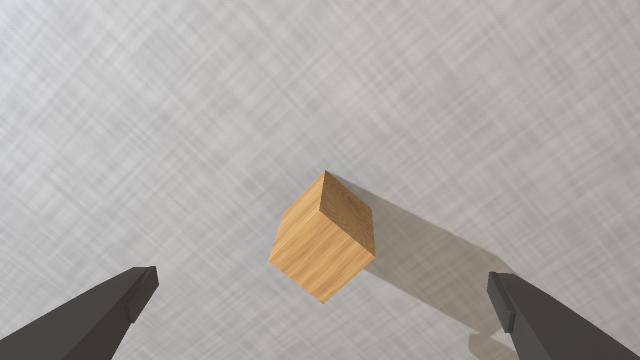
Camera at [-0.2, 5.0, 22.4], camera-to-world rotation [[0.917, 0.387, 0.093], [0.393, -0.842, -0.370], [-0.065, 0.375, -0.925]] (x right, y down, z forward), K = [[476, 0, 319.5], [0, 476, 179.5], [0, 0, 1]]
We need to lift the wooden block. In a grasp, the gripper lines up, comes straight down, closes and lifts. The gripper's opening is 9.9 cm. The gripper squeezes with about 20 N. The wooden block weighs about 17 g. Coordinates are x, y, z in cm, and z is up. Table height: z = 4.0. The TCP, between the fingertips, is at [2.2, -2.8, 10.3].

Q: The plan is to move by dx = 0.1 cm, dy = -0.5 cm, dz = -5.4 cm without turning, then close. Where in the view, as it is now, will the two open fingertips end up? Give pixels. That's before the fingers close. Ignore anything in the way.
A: [207, 212] and [449, 214]

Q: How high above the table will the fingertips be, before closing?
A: 1.0 cm

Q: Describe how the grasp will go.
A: It's held firmly, and lifts cleanly.

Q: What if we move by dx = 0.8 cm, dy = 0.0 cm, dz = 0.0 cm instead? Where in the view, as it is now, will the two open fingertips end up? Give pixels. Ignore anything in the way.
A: [183, 284] and [511, 291]

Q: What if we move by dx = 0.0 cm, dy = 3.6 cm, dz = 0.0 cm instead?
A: [192, 175] and [558, 176]
